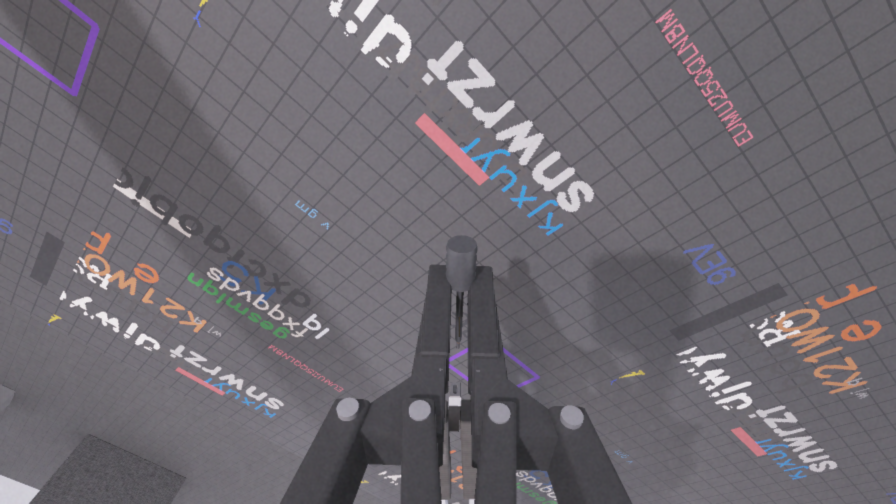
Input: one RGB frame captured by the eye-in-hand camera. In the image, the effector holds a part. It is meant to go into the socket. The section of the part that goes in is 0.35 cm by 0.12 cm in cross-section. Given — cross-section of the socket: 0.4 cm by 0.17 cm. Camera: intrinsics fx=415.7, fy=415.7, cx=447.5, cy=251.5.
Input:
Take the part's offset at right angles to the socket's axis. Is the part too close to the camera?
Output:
Yes.
